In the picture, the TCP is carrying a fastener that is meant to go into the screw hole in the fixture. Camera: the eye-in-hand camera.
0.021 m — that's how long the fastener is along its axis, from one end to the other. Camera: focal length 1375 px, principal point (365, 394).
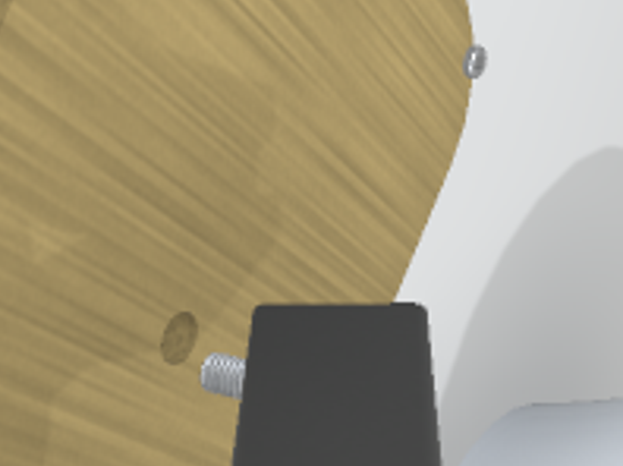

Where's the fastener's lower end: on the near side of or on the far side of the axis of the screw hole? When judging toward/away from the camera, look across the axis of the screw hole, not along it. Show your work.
Leading end at (210, 371), screw hole at (179, 338)
Gap along the axis ≈ 6.8 mm
Pushed straight in, it lands at (157, 351)
Its miss has a component of 16.2 px to the near side
Scale that way ≈ 6.12 px/mm
Offset = 16.2 / 6.12 = 2.6 mm
Answer: near side
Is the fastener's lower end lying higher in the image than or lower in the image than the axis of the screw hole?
lower
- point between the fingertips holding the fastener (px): (340, 379)
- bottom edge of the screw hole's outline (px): (170, 364)
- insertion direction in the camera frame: [-0.83, -0.30, 0.48]
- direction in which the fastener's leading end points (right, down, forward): [-0.89, -0.21, 0.41]
